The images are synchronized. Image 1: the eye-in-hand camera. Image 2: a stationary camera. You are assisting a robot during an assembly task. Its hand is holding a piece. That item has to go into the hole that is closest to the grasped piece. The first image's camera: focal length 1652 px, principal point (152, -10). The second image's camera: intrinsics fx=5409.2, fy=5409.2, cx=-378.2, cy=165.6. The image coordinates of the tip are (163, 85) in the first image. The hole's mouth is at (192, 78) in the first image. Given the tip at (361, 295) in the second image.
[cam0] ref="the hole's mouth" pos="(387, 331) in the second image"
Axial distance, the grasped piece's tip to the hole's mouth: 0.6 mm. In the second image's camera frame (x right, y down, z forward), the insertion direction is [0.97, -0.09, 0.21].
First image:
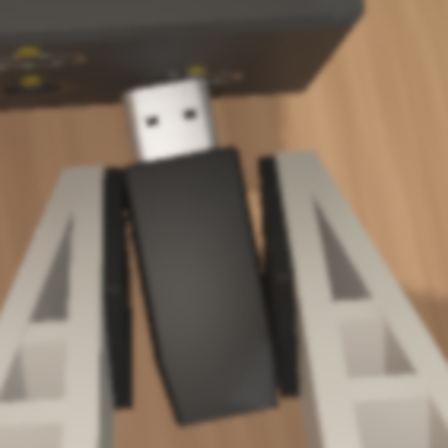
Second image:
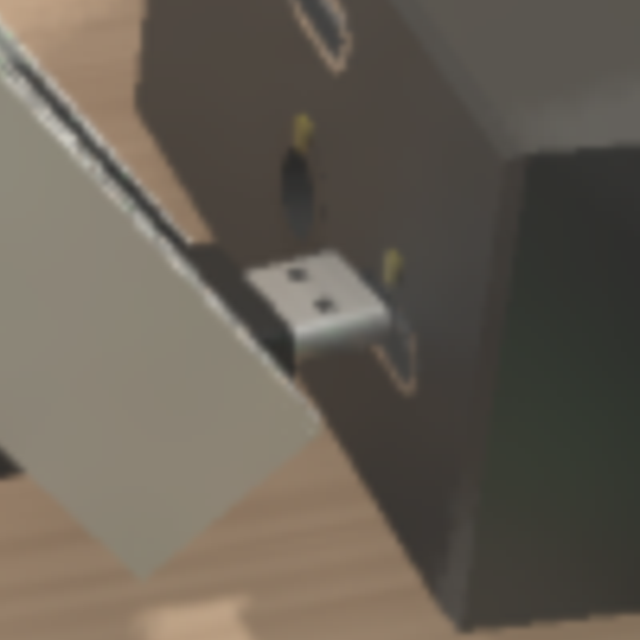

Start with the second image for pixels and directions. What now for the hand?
Tilt the piece's tail end 8° up in the image and 3° away from the camera, pivoting on its tip. Move the piece 2.2 mm down in the image and 2.0 mm toward the camera. Then push it straight in.

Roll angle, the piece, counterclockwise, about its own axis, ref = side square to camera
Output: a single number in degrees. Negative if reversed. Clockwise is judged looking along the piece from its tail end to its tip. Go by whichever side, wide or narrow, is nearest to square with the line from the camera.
-35

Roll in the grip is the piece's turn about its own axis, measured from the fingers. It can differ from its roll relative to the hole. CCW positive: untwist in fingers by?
+4°

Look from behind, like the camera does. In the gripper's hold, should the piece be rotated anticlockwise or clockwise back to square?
It should be rotated anticlockwise by 4 degrees.

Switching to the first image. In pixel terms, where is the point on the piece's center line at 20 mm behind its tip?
(203, 293)

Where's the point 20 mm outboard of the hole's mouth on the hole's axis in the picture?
(208, 287)

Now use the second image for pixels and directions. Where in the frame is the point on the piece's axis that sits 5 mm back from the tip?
(284, 314)

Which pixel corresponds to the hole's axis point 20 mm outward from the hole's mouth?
(58, 362)

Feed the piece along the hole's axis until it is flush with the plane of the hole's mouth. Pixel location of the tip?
(371, 294)

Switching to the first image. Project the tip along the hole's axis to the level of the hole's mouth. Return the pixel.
(163, 79)

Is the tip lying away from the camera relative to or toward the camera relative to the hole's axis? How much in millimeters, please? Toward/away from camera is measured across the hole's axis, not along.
Toward, 1.0 mm
